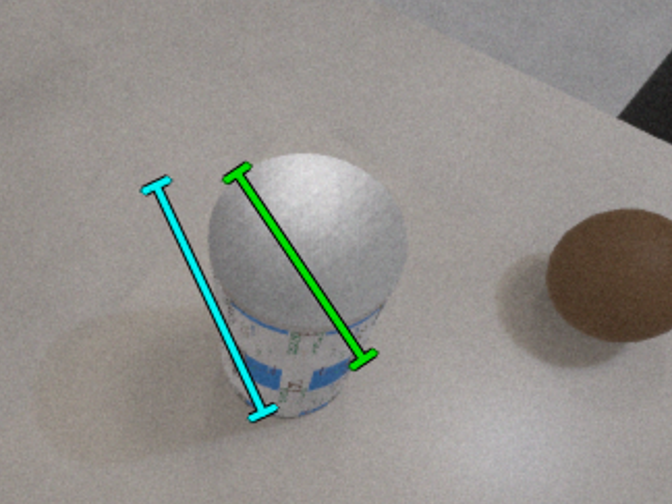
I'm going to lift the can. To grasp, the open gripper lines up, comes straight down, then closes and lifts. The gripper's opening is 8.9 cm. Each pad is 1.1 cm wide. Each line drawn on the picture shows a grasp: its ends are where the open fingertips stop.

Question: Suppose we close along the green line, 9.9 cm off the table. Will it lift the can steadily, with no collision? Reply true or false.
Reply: true
